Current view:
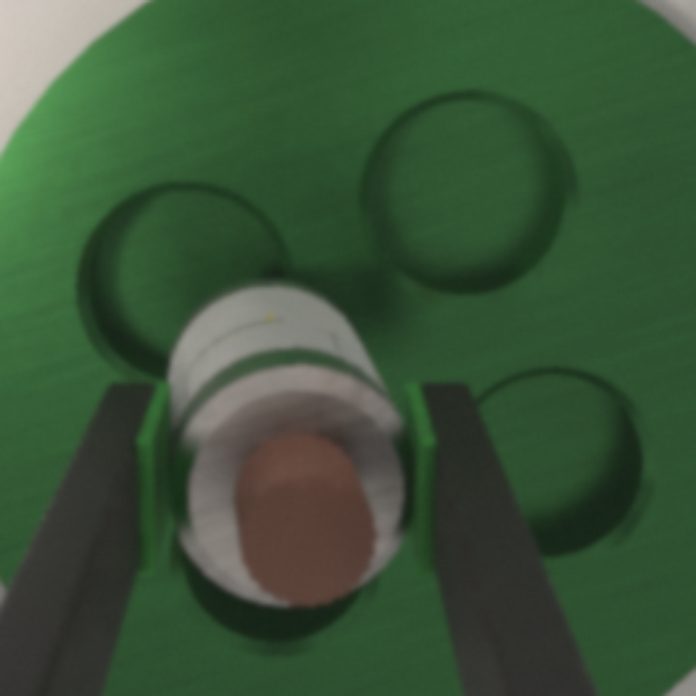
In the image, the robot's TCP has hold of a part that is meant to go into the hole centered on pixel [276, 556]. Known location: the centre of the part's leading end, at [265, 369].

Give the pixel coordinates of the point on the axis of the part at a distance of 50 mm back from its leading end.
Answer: [300, 507]
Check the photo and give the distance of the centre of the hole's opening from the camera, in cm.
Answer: 20.1 cm
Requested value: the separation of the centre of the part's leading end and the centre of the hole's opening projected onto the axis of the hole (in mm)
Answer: 5 mm
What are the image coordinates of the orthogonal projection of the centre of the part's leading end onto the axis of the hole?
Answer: [277, 571]
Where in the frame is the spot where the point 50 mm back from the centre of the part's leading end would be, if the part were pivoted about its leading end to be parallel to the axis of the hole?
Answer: [266, 508]
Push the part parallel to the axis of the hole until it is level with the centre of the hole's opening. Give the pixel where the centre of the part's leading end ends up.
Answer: [265, 360]
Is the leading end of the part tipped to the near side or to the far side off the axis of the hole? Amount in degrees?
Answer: 0°
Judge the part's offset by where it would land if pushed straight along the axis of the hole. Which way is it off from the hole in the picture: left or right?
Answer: Left
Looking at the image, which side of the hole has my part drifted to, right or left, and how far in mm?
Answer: Left, 1 mm
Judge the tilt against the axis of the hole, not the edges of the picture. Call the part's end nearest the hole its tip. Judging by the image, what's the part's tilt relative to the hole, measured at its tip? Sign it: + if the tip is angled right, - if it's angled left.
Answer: -4°
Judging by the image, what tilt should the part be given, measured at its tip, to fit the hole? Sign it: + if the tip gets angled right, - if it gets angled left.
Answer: 4°
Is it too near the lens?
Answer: Yes
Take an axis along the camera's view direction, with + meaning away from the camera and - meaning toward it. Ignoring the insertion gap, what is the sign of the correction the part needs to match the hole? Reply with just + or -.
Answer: +
